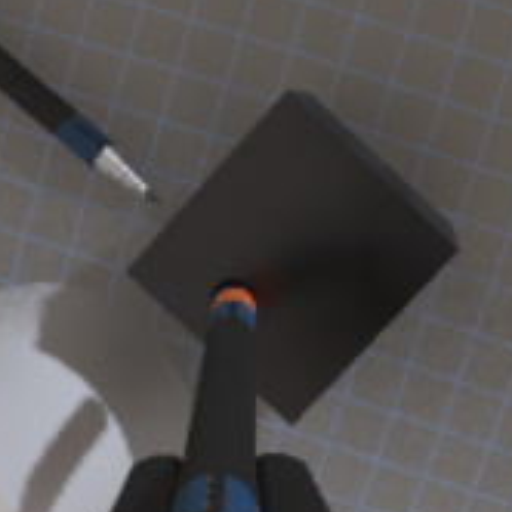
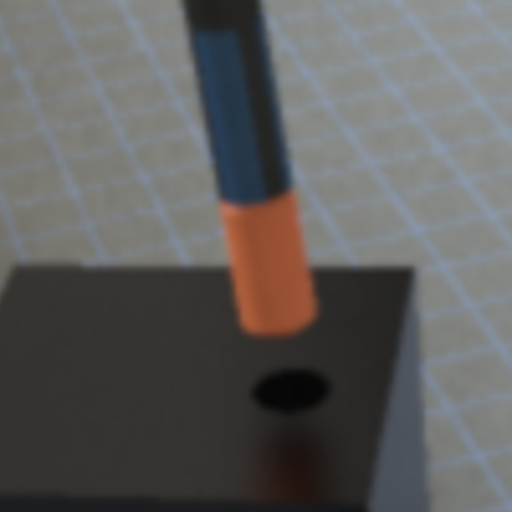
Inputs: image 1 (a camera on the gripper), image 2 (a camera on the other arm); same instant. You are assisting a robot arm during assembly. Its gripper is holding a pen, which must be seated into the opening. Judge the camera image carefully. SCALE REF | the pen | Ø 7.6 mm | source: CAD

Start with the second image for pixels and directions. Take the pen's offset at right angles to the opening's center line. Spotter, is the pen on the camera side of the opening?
No
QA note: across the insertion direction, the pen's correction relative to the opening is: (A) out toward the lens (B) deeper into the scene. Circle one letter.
A
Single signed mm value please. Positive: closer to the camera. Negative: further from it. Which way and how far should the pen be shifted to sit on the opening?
1.2
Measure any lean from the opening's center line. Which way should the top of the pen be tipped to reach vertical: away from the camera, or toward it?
toward
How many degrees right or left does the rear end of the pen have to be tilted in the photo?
4° right.
